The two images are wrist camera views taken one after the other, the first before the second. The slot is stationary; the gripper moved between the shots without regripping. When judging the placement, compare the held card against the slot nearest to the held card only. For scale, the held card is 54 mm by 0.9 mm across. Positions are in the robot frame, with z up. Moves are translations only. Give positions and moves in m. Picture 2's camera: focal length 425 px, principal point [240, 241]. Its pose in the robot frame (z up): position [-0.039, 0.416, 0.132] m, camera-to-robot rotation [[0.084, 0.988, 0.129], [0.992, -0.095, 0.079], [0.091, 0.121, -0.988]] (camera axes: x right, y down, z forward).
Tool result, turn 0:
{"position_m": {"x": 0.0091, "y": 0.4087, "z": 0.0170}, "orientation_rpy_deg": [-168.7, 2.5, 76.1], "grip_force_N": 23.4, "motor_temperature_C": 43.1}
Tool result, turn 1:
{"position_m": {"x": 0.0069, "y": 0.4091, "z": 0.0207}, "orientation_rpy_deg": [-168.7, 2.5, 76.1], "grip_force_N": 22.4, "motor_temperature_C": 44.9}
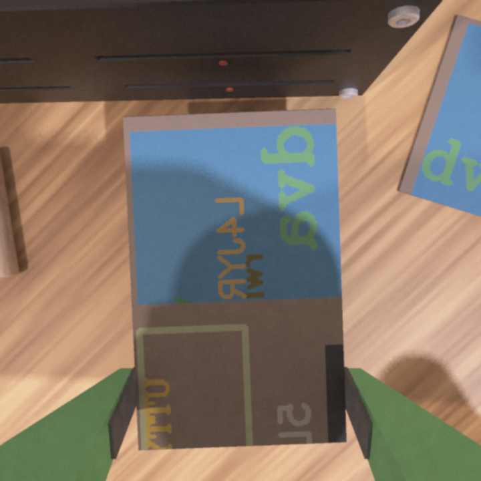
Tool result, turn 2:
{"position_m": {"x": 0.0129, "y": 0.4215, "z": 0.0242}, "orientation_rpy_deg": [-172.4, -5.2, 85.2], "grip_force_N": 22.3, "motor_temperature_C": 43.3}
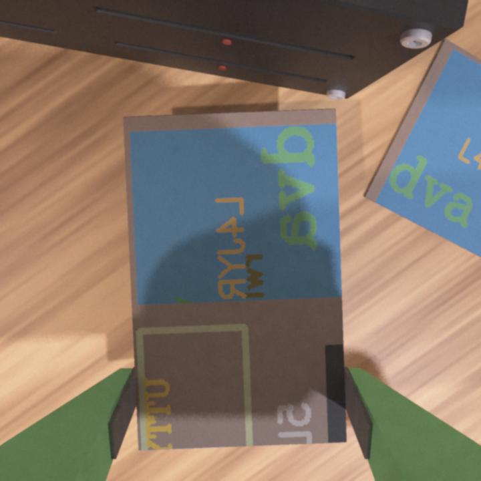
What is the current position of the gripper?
{"x": 0.0129, "y": 0.4215, "z": 0.0242}
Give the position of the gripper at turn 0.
{"x": 0.0091, "y": 0.4087, "z": 0.0170}
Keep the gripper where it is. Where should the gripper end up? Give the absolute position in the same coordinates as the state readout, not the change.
{"x": 0.0129, "y": 0.4215, "z": 0.0242}
